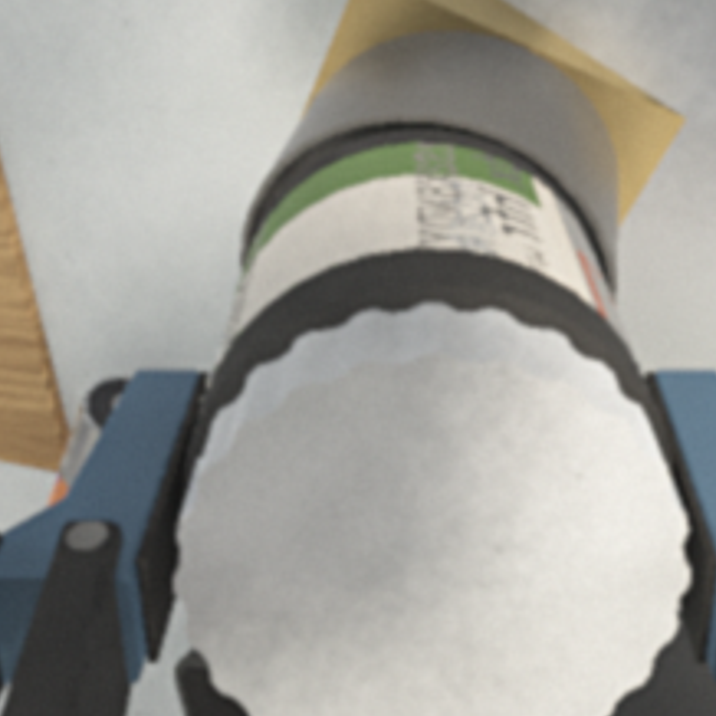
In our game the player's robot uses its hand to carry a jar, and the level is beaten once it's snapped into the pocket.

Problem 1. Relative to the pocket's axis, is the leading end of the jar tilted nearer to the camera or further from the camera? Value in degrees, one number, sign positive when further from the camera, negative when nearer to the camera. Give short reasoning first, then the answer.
Leading end at (419, 291)
50 mm back along its center line: (427, 447)
If it were straight, that would be at (360, 486)
The difference has a component of 49.7 px nearer to the camera
At about 5.07 px/mm, that's 49.7 / 5.07 = 9.8 mm
Its back end leans asin(9.8 / 50) = 11° that way, so its leading end points further from the camera
Answer: 11
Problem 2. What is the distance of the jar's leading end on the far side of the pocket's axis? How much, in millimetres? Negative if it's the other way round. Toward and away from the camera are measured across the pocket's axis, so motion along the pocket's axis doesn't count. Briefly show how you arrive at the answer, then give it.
Leading end at (419, 291), pocket at (423, 286)
Gap along the axis ≈ 7.6 mm
Pushed straight in, it lands at (426, 268)
Its miss has a component of 17.5 px nearer to the camera
Scale that way ≈ 4.24 px/mm
Offset = 17.5 / 4.24 = 4.1 mm
Answer: -4.1
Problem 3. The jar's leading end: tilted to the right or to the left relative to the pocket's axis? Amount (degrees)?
left, 9°
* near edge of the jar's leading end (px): (459, 141)
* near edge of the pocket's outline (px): (470, 130)
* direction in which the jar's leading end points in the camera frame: [-0.03, -0.33, 0.94]
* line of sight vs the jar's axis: 26°
